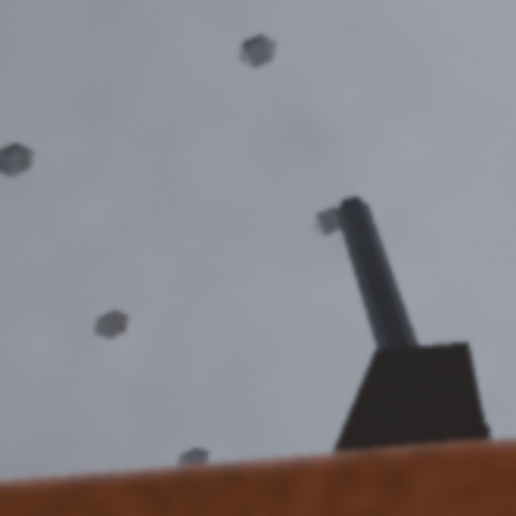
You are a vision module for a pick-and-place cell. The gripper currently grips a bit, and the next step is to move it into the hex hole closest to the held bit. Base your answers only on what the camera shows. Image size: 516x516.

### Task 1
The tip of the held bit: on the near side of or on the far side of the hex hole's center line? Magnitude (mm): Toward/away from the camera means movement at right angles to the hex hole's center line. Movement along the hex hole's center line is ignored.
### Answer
near side, 5.9 mm
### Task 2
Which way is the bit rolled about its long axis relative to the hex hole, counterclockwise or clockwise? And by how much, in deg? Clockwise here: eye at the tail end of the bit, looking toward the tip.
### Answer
Hard to tell from this view: somewhere between 21.0 degrees clockwise and 10.0 degrees counterclockwise. A closer look or another angle would help.
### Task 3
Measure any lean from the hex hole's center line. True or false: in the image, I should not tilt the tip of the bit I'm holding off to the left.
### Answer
False
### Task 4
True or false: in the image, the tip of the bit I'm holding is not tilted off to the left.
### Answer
True
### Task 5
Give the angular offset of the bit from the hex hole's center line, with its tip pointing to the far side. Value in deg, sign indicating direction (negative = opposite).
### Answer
15.7
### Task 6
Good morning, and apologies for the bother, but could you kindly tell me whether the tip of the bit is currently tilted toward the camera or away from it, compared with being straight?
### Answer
Away
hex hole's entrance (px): (329, 221)
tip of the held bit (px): (352, 209)
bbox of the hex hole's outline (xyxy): [313, 206, 346, 235]
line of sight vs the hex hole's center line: 43.2 degrees
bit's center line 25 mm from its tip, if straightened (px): (428, 364)
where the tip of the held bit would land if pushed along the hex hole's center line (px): (336, 177)
